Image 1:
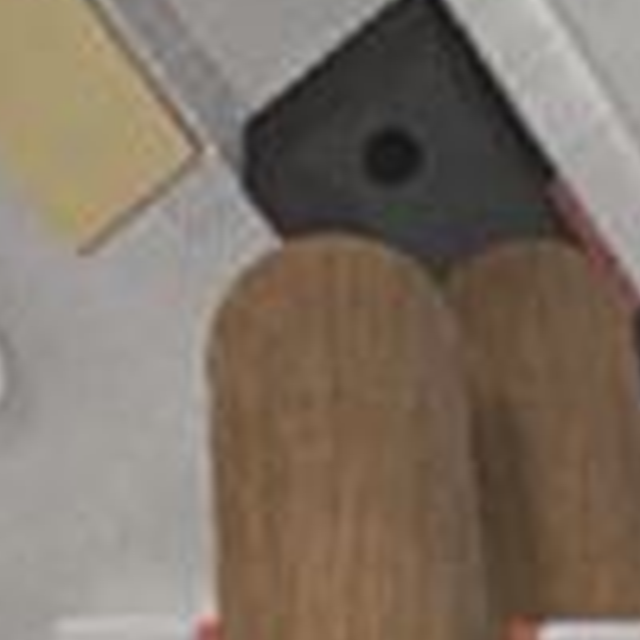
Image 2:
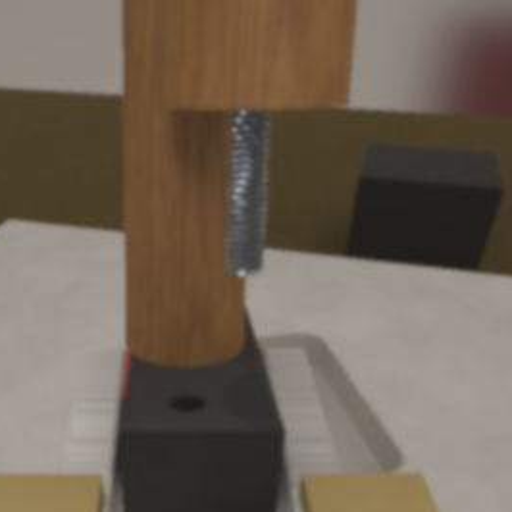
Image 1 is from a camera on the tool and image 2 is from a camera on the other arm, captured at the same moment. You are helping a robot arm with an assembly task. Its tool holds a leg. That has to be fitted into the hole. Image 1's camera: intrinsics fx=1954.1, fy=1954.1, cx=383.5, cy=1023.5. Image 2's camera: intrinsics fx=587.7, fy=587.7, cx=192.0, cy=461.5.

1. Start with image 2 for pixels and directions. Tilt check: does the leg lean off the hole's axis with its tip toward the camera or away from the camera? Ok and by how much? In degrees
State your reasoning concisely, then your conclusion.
If it were straight, the leg would be seen about 75° from end-on
It's seen about 75° from end-on
Its rear end leans 75 - 75 = 0°
Answer: 0°
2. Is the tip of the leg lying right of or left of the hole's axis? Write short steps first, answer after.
Tip at (244, 270), hole at (187, 401)
Gap along the axis ≈ 23.3 mm
Pushed straight in, it lands at (235, 405)
Its miss has a component of 48.8 px right
Scale that way ≈ 5.67 px/mm
Offset = 48.8 / 5.67 = 8.6 mm
Answer: Right
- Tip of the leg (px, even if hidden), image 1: (328, 277)
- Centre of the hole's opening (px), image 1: (391, 158)
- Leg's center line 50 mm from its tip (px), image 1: (343, 498)
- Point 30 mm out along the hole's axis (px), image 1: (400, 264)
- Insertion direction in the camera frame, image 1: [-0.03, -0.69, 0.72]
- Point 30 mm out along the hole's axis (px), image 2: (189, 222)
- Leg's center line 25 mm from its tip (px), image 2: (251, 76)
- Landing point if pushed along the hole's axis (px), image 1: (326, 195)
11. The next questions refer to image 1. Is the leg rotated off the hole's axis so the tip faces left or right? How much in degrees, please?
Left, 1°
